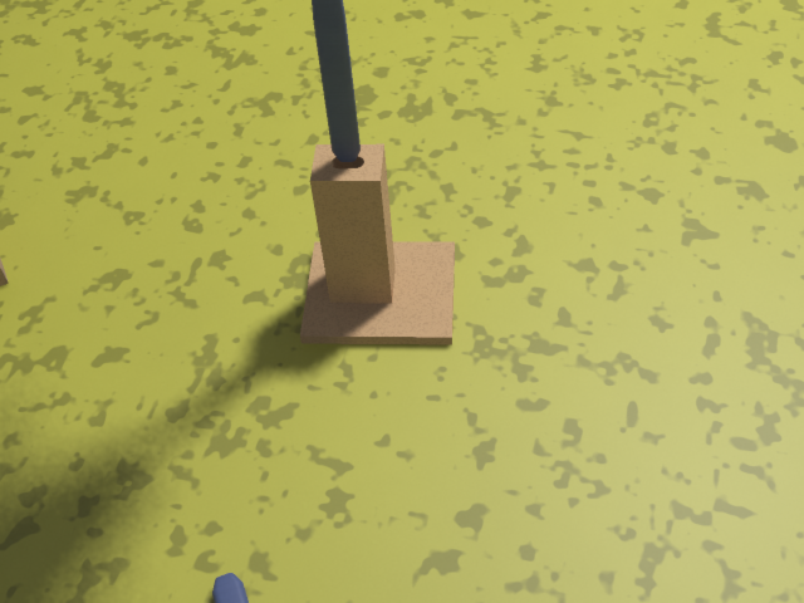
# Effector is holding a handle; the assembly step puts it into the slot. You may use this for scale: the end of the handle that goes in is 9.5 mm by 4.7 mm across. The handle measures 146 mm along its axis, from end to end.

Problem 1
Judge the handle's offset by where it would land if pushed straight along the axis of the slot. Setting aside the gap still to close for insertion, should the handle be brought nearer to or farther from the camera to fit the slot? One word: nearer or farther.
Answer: nearer
